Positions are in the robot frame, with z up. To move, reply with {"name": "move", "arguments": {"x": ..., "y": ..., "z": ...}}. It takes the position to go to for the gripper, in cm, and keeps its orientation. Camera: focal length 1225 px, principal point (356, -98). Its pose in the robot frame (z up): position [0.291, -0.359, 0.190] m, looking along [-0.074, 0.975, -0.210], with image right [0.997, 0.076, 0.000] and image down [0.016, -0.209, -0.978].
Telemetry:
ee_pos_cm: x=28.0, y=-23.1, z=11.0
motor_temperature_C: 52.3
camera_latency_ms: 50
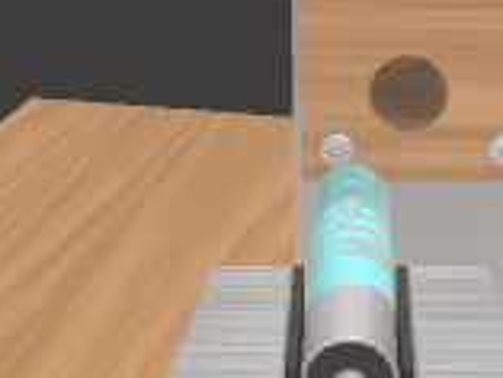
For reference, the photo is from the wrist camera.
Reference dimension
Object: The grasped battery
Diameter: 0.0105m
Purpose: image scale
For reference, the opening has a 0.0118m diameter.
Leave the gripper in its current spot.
{"name": "move", "arguments": {"x": 28.0, "y": -23.1, "z": 11.0}}
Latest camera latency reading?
50 ms
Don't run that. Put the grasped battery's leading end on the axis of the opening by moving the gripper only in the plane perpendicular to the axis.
{"name": "move", "arguments": {"x": 28.8, "y": -23.0, "z": 12.2}}
